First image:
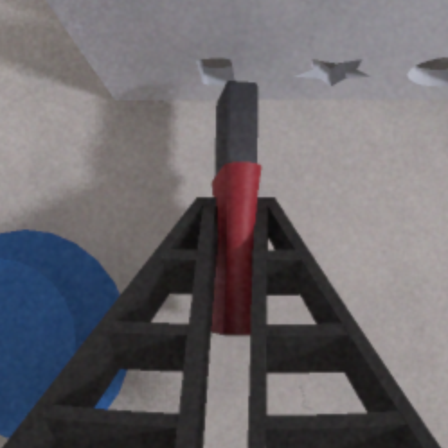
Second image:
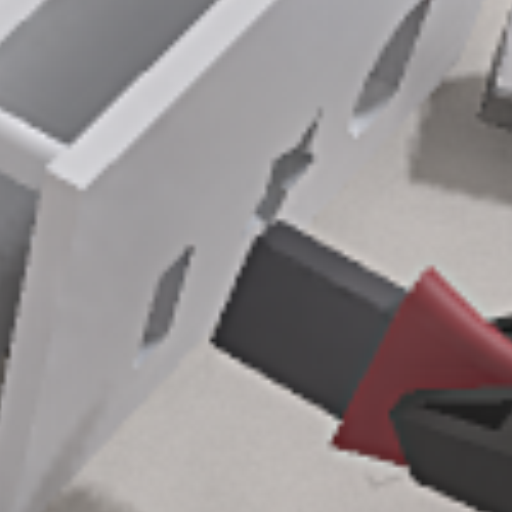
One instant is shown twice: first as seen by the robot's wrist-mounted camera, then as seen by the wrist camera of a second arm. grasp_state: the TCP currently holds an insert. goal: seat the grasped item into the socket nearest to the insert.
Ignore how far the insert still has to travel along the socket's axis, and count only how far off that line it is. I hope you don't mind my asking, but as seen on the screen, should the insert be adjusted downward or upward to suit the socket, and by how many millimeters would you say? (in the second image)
Downward, 6 mm
